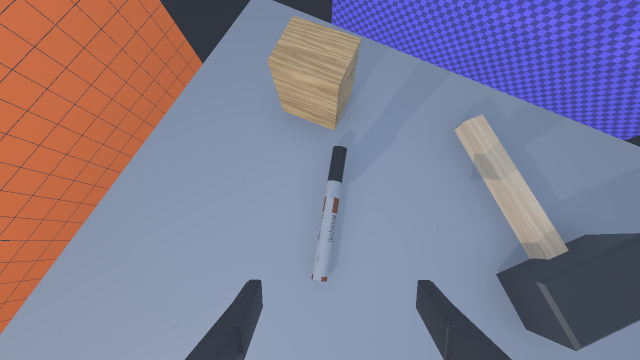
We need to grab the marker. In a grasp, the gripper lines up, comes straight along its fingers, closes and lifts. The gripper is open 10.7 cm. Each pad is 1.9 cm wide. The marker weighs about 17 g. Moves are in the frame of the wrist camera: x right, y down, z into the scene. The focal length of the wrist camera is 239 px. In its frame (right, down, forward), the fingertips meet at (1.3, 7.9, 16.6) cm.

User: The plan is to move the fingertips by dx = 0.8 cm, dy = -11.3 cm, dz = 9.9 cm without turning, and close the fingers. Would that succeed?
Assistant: Yes.

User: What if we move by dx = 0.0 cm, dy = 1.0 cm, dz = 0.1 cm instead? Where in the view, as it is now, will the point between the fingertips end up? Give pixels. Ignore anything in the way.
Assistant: (338, 307)

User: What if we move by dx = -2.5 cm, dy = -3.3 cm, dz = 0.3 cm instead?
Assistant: (302, 245)

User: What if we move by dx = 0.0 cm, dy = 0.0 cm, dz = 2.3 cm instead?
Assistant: (336, 280)

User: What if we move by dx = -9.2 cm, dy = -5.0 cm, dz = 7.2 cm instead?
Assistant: (240, 208)
